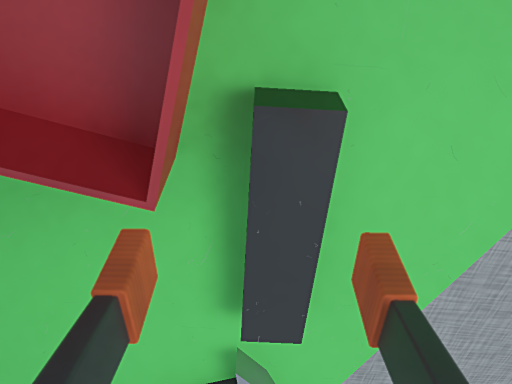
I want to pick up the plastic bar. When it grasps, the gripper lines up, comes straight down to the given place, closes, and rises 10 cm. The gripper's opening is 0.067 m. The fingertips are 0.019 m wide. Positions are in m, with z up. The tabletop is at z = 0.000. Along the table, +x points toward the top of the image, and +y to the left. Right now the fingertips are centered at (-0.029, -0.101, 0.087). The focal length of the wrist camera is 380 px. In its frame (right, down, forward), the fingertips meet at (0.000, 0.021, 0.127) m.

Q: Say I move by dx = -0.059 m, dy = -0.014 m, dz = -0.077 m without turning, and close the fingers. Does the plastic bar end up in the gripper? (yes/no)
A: yes

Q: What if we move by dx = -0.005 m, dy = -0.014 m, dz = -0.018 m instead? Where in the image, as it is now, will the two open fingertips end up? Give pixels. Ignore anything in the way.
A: (205, 231) and (382, 234)

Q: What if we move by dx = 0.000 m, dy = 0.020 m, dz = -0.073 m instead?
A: (148, 152) and (283, 154)
